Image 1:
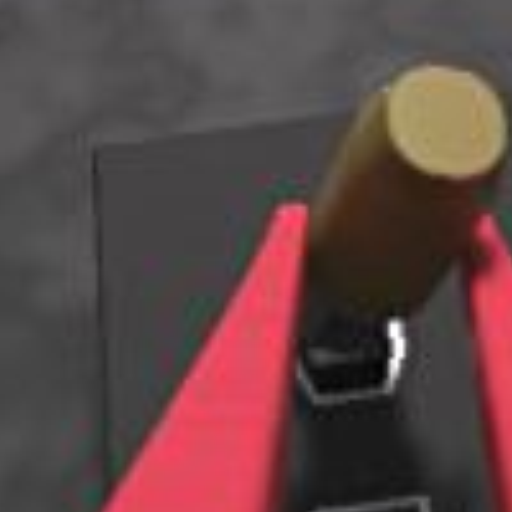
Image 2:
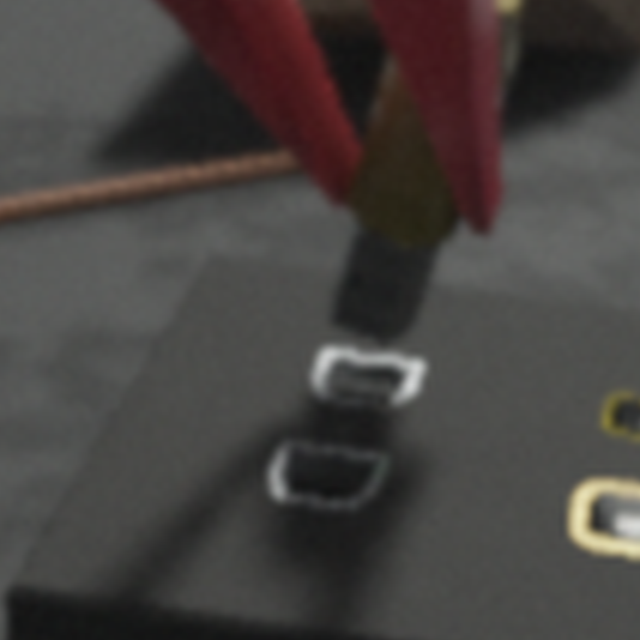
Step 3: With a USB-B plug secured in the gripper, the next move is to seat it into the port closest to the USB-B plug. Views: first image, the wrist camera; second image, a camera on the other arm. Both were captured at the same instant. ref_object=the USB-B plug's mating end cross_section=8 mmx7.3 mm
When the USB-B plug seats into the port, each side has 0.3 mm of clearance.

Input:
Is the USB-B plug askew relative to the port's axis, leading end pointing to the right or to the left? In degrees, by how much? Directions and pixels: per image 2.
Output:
Left, 13°

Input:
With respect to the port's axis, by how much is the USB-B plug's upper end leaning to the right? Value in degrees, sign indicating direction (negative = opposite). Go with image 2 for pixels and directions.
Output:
13

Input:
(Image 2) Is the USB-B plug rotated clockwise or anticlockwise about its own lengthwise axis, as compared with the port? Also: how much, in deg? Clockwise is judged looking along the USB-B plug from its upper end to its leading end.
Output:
Clockwise, 8°

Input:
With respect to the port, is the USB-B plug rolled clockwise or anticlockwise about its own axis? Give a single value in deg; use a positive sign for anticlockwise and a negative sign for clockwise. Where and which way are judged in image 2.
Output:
-8

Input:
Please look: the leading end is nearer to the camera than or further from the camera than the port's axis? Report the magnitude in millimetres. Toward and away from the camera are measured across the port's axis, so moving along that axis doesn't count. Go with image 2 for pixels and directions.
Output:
Further, 1.1 mm

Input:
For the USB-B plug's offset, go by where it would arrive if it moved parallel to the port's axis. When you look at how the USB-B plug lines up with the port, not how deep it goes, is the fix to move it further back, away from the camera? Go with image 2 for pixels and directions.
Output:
No
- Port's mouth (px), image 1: [345, 346]
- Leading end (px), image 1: [340, 311]
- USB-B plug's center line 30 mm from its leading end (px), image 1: [424, 160]
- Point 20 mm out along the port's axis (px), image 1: [339, 267]
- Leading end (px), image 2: [368, 320]
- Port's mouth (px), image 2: [364, 380]
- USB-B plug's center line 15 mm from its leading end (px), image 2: [410, 191]
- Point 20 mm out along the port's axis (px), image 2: [373, 198]
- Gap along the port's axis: 6.1 mm
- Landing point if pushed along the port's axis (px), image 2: [365, 374]
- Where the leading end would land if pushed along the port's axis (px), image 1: [342, 334]
